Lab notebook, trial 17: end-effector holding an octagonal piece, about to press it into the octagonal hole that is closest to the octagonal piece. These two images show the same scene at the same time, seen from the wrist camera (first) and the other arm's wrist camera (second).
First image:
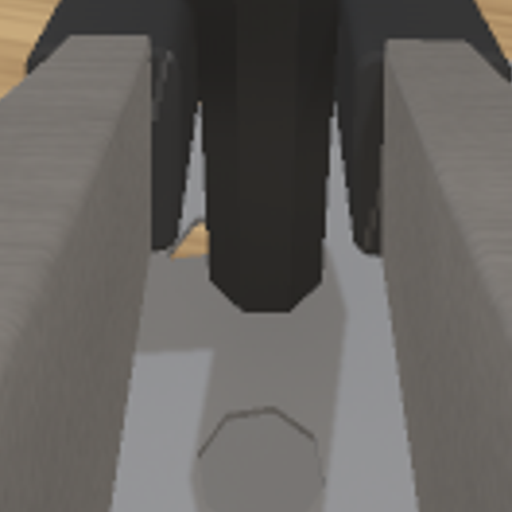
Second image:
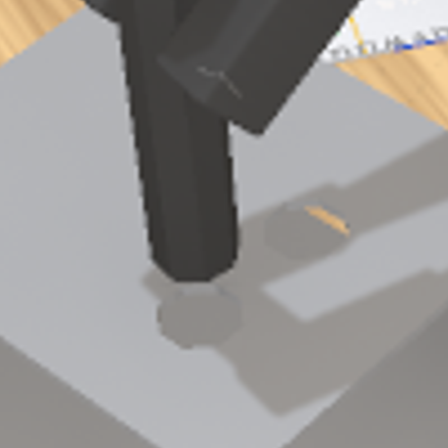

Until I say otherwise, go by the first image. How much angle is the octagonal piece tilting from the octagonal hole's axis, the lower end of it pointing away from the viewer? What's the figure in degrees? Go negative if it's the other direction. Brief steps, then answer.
If it were straight, the octagonal piece would be seen about 28° from end-on
It's seen about 28° from end-on
Its top leans 28 - 28 = 0°
Answer: 0
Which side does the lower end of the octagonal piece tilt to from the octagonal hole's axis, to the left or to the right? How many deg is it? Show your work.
Lower end at (265, 262)
30 mm back along its center line: (266, 92)
If it were straight, that would be at (266, 92)
The difference has a component of 0.0 px to the left
At about 11.59 px/mm, that's 0.0 / 11.59 = 0.0 mm
Its top leans asin(0.0 / 30) = 0° that way
Answer: 0°
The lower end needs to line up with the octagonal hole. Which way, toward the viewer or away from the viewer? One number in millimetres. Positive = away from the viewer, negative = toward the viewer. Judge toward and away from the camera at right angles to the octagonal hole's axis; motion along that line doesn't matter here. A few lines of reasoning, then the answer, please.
The first image: lower end at (265, 262), octagonal hole at (225, 263)
The second image: lower end at (196, 254), octagonal hole at (200, 316)
Let g be the gap along the axis, d the offset away from the first image's camera, and s the offset to the right in the first image
s ≈ 4.2 mm
In the first image it looks 0.0 mm out along the axis: 0.46 g + 0.89 d - 0.02 s = 0.0
In the second image it looks 8.2 mm out along the axis: 0.68 g - 0.39 d + 0.62 s = 8.2
Solving: g = 6.4 mm, d = -3.2 mm
Answer: +3.2
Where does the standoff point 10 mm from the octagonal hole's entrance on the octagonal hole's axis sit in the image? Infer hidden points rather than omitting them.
(223, 215)
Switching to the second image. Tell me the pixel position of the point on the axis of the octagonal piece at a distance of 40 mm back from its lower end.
(168, 21)
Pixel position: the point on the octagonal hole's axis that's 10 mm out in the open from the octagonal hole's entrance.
(194, 264)
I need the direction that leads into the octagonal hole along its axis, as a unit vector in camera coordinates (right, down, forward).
[0.02, 0.63, 0.78]
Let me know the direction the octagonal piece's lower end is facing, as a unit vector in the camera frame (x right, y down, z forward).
[0.02, 0.63, 0.78]
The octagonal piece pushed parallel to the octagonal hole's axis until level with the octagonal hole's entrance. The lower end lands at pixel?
(200, 287)
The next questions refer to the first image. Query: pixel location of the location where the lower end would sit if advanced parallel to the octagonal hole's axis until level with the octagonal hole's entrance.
(265, 292)
